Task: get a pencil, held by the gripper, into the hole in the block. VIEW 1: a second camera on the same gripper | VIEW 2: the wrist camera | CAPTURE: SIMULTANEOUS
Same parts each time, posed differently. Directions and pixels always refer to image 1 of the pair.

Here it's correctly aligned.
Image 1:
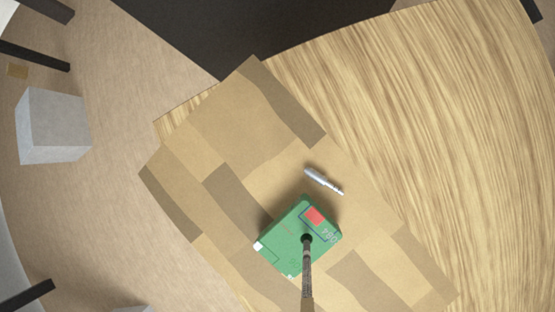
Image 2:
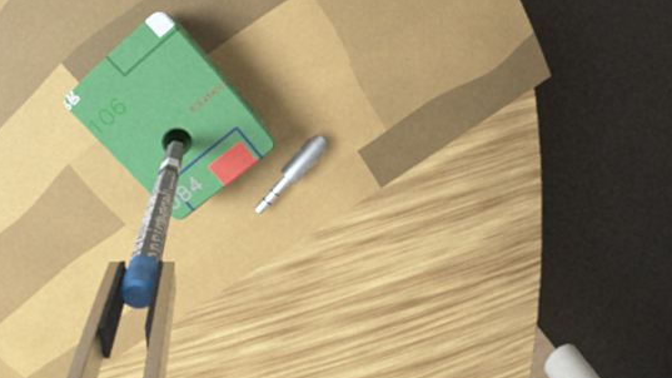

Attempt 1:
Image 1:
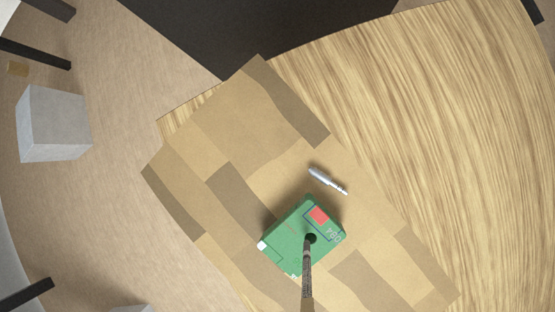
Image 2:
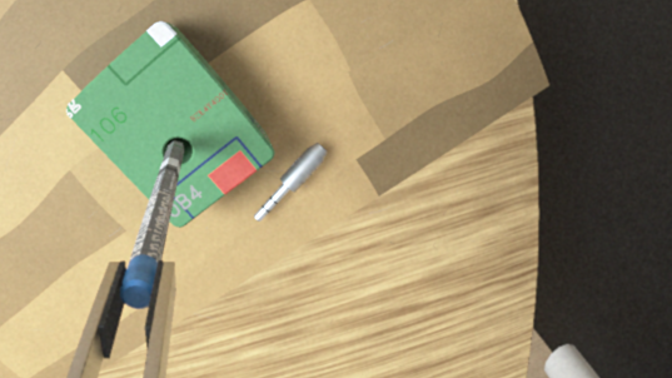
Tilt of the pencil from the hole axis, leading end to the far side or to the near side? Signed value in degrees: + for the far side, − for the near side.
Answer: 0.0
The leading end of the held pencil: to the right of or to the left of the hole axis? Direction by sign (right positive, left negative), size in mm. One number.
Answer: -5
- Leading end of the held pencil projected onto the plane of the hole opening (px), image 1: (306, 238)
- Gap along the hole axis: 1 mm

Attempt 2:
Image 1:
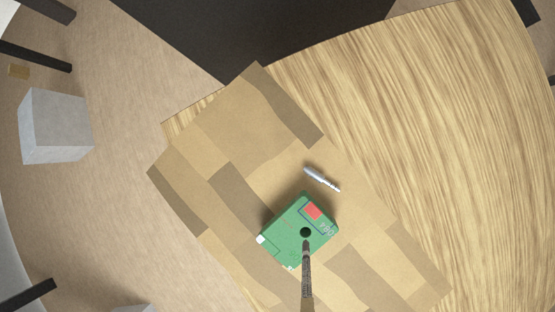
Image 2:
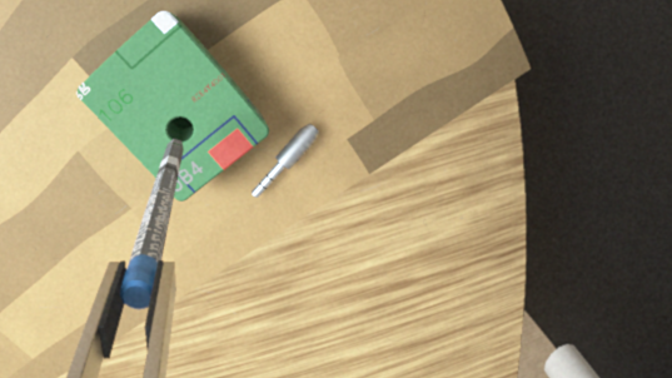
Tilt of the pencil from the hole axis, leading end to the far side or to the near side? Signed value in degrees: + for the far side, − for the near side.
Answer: +0.1
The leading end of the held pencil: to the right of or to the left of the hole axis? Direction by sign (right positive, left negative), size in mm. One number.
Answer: 0
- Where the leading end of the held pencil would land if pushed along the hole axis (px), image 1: (305, 232)
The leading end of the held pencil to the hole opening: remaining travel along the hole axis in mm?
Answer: Hard to tell from this far: roughly 0 to 34 mm. A closer look would settle it.

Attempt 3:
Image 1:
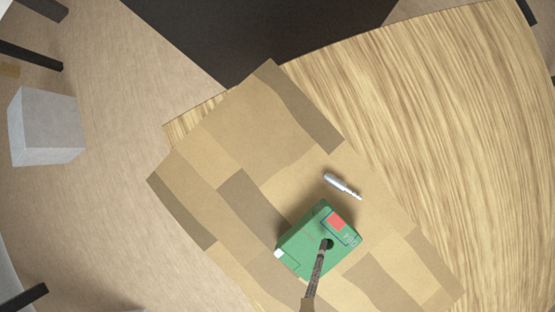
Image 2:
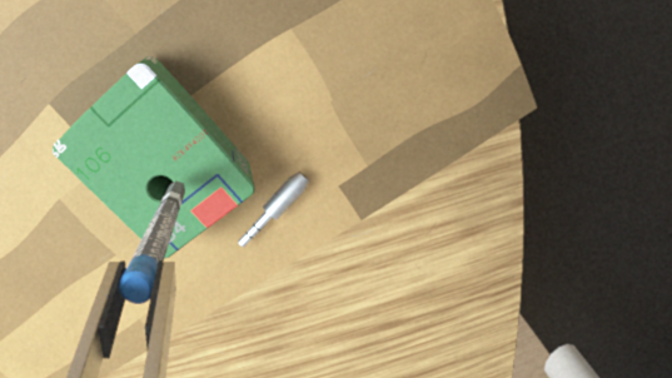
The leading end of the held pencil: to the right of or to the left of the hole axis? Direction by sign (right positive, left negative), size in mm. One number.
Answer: -1
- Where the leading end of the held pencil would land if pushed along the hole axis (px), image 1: (324, 237)
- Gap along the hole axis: 3 mm

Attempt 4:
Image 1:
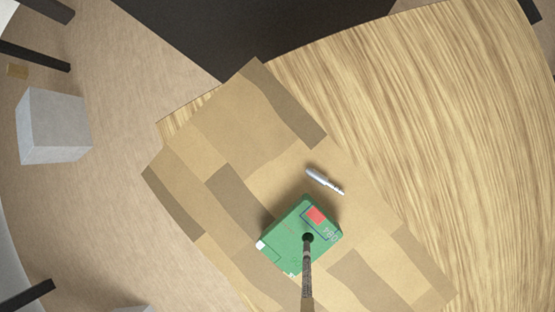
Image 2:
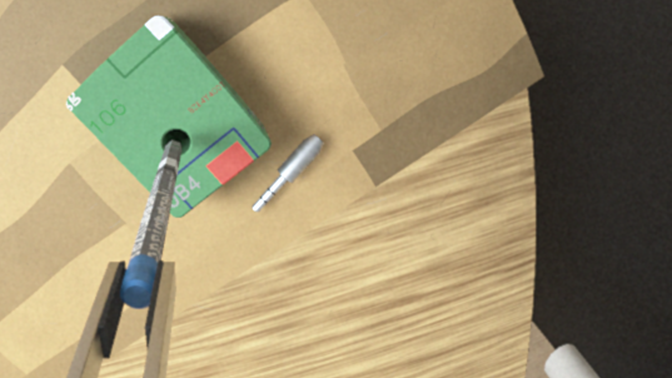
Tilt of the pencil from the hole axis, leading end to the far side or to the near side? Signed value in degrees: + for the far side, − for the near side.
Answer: +0.5
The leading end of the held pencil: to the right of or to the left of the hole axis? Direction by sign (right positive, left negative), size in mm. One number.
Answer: -2
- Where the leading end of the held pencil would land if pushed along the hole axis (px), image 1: (306, 237)
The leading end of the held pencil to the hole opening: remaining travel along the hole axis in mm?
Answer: Hard to tell from this far: roughly 0 to 15 mm. A closer look would settle it.
